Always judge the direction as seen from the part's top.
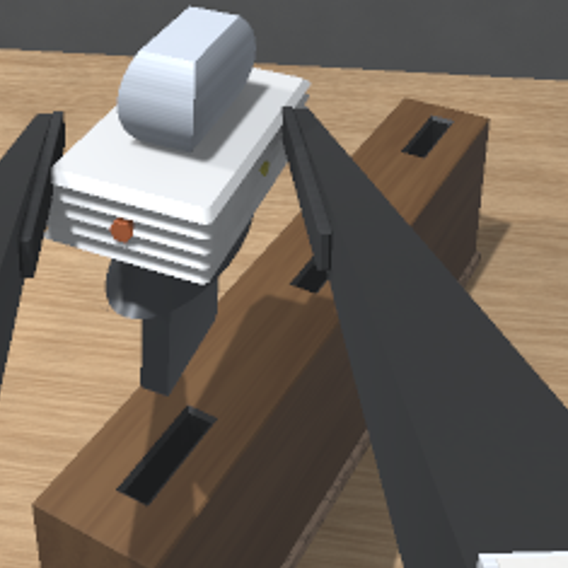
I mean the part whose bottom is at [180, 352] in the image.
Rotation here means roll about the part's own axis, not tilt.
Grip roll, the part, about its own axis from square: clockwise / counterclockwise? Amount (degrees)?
Clockwise, 24°

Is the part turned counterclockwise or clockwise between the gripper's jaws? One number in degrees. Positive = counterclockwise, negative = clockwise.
-24
